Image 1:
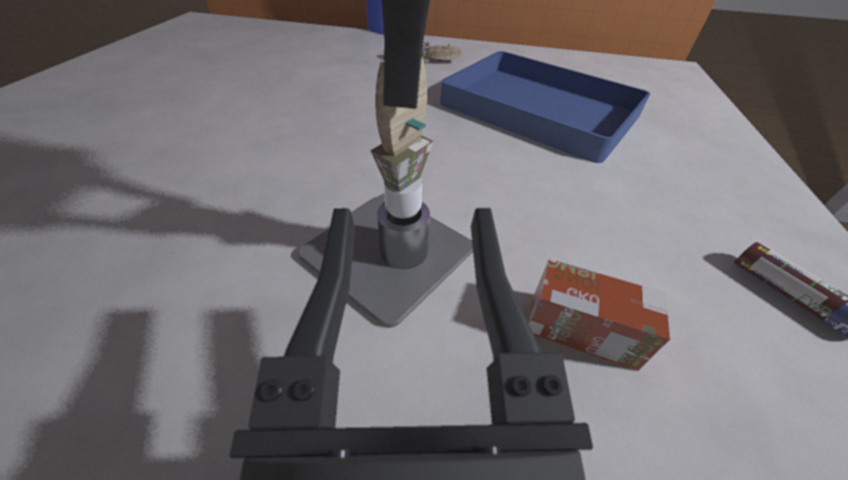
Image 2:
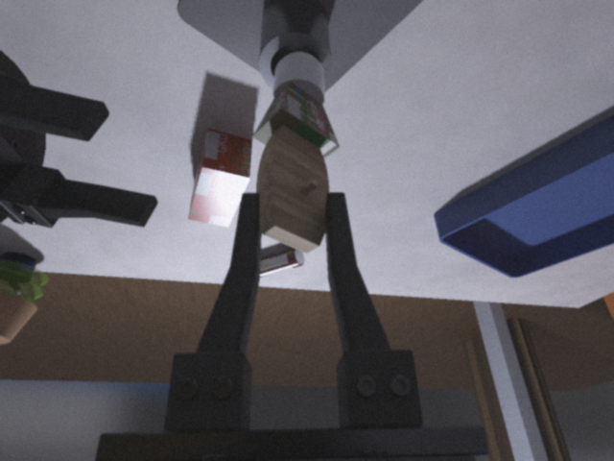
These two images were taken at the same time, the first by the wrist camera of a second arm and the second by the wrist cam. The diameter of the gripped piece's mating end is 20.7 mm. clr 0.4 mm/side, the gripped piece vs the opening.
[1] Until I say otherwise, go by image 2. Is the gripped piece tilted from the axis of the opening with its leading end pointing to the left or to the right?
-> right
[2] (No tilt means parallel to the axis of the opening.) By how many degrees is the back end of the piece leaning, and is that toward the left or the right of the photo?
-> 2°, toward the left.
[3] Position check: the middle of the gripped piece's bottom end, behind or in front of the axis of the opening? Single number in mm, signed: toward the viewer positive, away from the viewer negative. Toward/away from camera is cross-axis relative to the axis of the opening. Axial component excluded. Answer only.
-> +0.3
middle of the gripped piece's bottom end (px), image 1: [403, 207]
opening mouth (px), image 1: [403, 213]
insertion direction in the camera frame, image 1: [-0.03, 0.70, 0.71]
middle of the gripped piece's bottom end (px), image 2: [299, 70]
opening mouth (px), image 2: [295, 67]
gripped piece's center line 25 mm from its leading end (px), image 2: [297, 111]
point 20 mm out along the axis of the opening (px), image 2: [295, 98]
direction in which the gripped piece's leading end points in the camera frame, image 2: [0.02, -0.84, 0.54]
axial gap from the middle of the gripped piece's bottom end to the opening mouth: 3.0 mm
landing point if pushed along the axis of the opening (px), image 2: [299, 66]
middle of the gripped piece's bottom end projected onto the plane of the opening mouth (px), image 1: [403, 211]
